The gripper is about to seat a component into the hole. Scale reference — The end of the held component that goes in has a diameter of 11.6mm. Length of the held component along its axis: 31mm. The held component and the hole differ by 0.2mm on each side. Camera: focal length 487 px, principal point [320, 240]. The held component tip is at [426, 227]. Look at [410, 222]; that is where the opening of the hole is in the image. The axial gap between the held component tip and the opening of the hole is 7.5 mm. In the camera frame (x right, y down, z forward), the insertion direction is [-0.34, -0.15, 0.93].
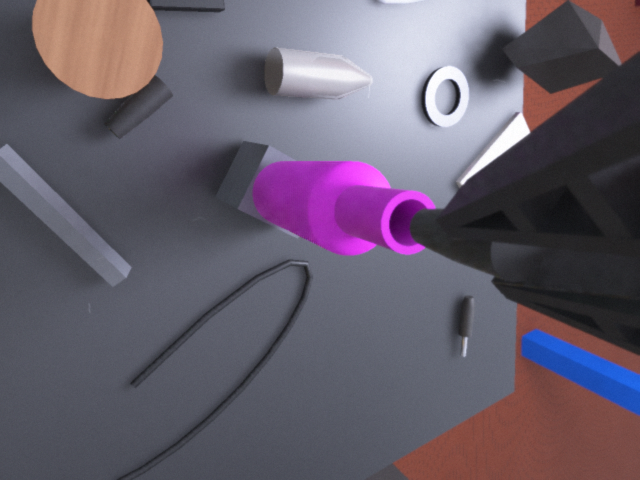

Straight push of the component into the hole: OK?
Yes. It's lined up and straight, so slide it straight in.
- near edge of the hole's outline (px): [389, 218]
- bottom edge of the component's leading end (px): [421, 245]
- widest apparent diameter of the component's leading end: 38 px
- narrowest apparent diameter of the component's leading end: 32 px
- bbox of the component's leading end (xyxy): [409, 208, 442, 245]
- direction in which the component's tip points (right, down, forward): [-0.33, -0.15, 0.93]
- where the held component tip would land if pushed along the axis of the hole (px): [410, 223]
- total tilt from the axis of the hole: 0°
